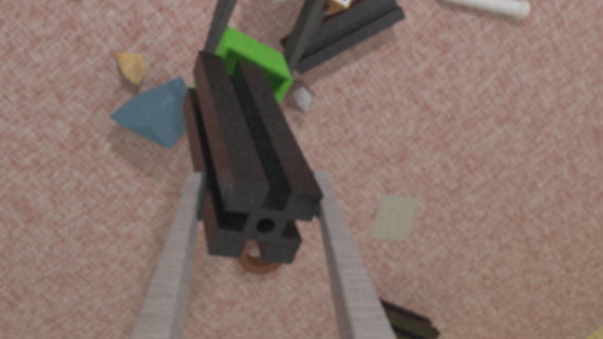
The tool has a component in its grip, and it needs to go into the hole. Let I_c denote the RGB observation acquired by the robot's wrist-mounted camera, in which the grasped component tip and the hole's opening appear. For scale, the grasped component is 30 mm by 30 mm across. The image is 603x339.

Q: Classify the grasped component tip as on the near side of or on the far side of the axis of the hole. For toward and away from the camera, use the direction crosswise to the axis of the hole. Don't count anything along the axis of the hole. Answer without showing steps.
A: near side
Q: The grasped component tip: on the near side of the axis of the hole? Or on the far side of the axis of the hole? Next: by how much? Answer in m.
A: near side, 0.0070 m
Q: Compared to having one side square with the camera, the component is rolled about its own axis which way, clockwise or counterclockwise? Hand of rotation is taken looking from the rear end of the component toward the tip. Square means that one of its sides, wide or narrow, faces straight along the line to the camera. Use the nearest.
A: clockwise
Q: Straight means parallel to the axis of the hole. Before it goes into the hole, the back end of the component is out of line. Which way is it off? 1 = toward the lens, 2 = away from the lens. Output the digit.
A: 2
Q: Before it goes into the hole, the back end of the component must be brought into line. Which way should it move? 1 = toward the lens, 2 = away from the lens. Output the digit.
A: 1
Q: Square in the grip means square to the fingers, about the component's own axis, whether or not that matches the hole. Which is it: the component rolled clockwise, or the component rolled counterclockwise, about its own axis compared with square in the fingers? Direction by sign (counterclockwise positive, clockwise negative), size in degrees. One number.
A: -20
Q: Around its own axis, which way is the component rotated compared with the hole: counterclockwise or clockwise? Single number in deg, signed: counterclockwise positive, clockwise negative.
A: +11
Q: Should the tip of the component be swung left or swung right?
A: It should be swung right.
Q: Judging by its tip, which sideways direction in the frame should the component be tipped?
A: Right
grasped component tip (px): (220, 86)
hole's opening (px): (242, 94)
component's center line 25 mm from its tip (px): (228, 110)
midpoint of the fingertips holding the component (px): (257, 175)
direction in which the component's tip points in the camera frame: [-0.20, -0.55, 0.81]
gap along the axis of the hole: 0.0033 m
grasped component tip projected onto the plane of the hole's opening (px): (220, 83)
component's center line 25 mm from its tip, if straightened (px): (222, 107)
